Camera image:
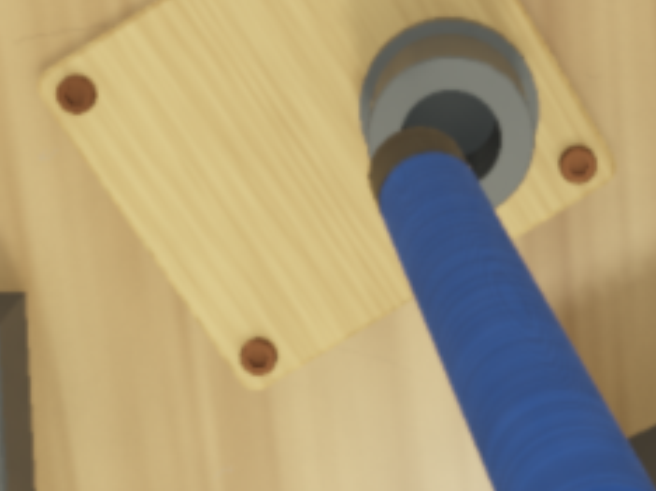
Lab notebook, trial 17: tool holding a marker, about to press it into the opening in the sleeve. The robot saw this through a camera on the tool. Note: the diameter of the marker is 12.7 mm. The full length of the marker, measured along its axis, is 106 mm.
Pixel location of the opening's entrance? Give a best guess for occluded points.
(451, 140)

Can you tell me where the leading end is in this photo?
(415, 170)

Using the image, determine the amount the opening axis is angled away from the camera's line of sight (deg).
11

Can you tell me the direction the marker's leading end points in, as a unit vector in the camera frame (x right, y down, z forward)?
[-0.23, -0.40, 0.89]

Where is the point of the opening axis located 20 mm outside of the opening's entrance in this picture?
(452, 170)

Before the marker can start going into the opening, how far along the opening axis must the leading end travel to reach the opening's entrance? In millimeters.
Unclear from nearly end-on: probably 8 to 33 mm. A look from the side would settle it.

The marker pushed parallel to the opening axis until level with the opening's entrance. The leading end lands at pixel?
(417, 133)

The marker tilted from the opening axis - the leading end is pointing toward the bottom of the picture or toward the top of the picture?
Up

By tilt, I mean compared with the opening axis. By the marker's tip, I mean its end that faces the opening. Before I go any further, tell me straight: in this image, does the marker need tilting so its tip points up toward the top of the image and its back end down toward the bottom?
No

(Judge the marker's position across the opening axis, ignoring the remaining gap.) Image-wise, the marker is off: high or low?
High

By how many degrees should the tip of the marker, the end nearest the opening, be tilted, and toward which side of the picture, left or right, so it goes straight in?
10° to the right

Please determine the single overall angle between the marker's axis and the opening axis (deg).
13
